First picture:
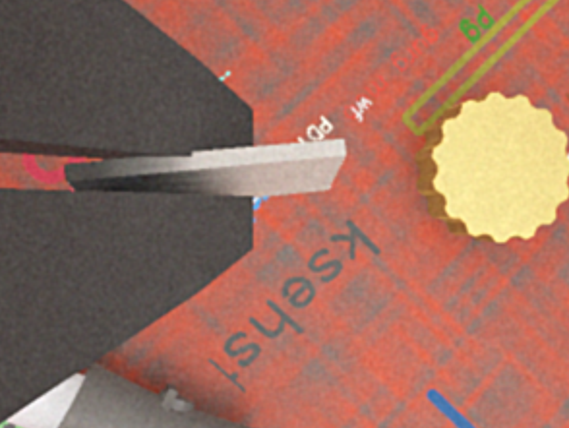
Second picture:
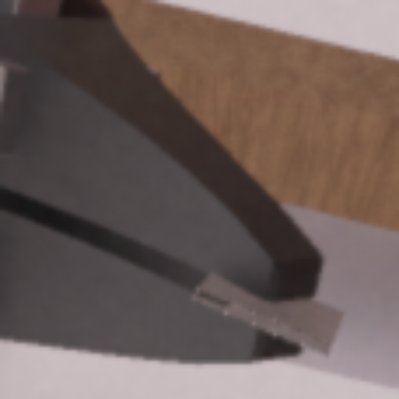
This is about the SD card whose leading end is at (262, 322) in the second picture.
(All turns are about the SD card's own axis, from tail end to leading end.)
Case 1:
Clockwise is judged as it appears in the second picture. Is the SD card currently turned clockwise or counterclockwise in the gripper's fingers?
clockwise
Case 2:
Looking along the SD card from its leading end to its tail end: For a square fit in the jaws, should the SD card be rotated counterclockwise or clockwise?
counterclockwise
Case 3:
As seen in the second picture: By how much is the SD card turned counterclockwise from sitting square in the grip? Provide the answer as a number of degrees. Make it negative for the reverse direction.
-9
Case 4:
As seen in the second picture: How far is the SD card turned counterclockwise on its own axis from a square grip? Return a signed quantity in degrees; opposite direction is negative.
-9
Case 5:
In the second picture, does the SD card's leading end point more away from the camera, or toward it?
toward
